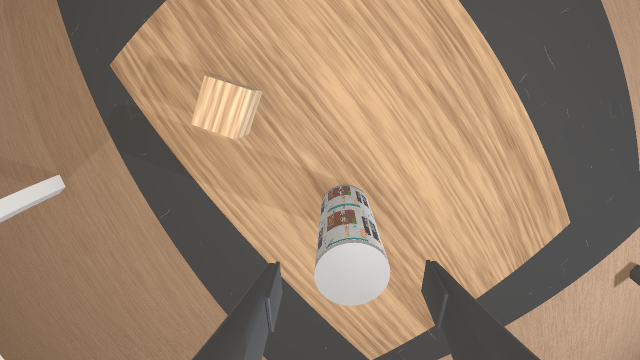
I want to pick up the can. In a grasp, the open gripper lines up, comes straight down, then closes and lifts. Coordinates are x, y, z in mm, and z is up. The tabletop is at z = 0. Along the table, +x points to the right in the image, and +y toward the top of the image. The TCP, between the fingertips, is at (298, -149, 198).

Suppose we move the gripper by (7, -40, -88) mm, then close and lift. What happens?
It's held firmly, and lifts cleanly.

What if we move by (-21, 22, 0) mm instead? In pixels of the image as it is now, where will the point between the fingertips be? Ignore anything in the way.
(306, 234)

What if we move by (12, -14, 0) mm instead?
(376, 302)

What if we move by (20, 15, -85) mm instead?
(375, 189)

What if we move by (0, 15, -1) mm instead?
(354, 247)

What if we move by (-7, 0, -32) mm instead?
(337, 245)

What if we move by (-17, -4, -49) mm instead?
(319, 237)

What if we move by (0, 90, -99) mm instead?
(346, 79)
